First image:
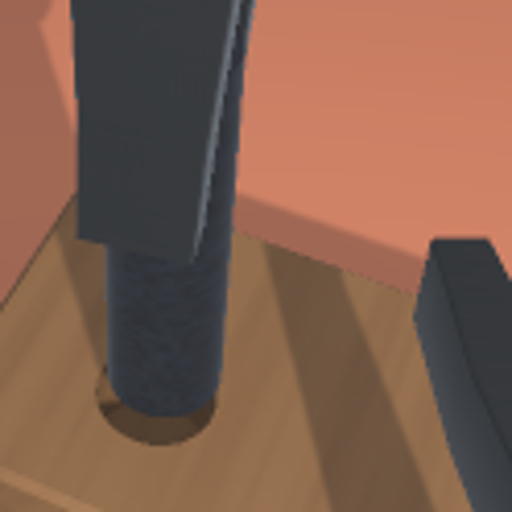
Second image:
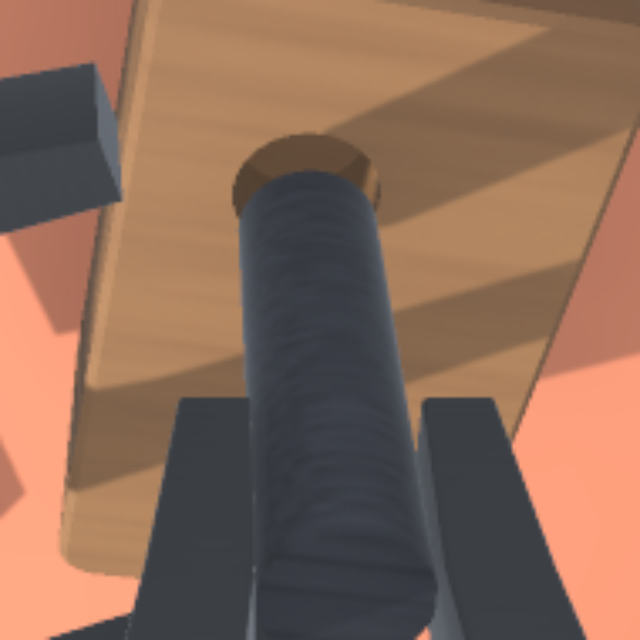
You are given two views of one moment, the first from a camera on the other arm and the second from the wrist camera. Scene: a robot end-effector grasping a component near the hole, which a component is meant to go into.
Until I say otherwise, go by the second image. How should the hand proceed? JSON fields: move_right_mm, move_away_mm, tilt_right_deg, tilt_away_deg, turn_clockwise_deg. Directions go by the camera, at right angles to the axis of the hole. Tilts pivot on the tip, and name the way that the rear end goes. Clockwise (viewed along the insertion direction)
{"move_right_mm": 0.1, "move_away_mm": -0.5, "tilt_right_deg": -1, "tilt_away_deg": 4, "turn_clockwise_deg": 0}
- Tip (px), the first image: (164, 371)
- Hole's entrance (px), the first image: (156, 393)
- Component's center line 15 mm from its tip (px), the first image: (167, 277)
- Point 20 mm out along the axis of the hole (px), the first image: (172, 276)
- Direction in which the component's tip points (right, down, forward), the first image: [0.03, 0.73, 0.69]
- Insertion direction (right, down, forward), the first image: [-0.03, 0.70, 0.71]
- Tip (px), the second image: (307, 229)
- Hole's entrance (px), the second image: (306, 194)
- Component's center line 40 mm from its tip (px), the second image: (341, 549)
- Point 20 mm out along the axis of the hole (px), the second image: (316, 341)
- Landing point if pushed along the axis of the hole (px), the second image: (305, 199)
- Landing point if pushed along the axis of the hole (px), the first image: (160, 395)
